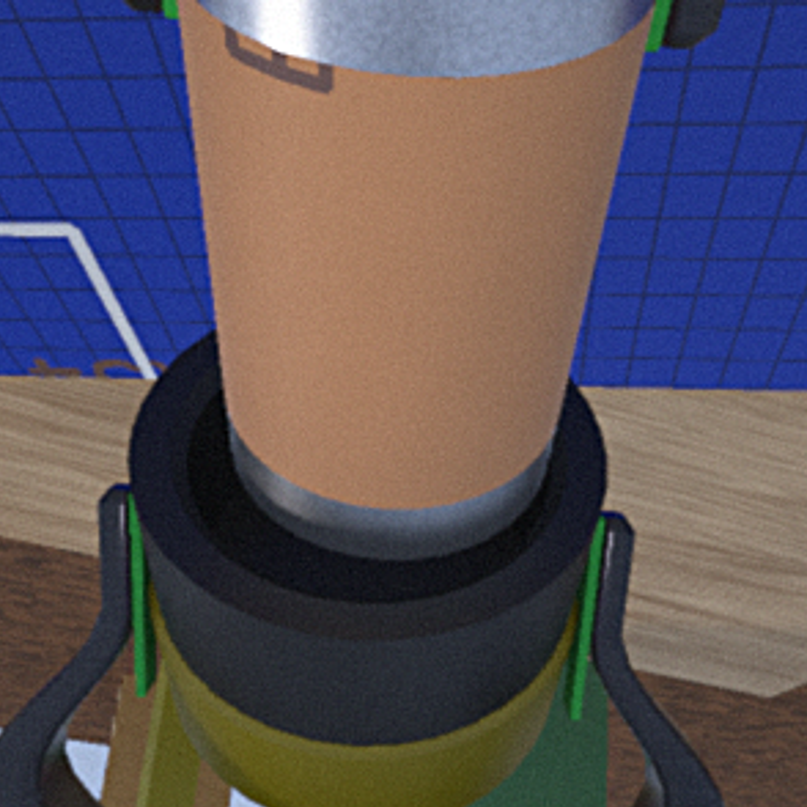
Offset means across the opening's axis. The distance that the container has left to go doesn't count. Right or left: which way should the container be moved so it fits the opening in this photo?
left
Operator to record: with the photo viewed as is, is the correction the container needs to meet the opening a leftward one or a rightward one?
Leftward
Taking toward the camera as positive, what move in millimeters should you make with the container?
-1 mm
